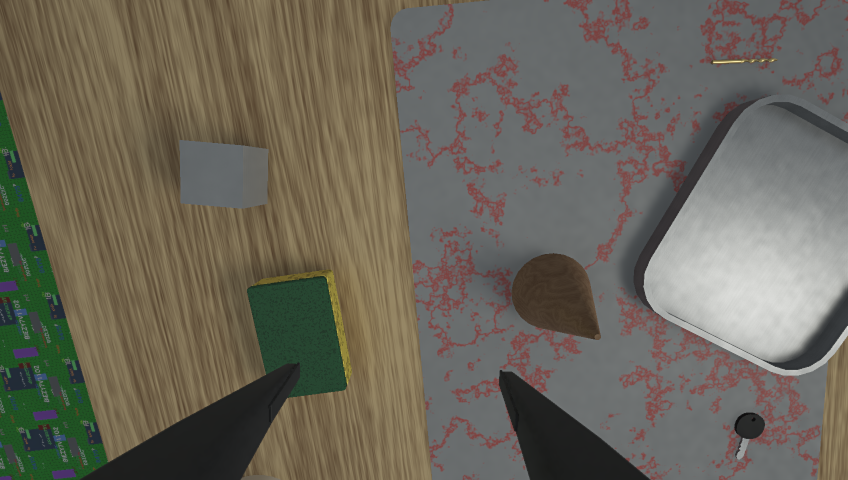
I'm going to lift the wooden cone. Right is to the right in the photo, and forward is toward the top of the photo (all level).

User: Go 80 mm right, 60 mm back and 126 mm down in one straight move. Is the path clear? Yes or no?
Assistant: Yes
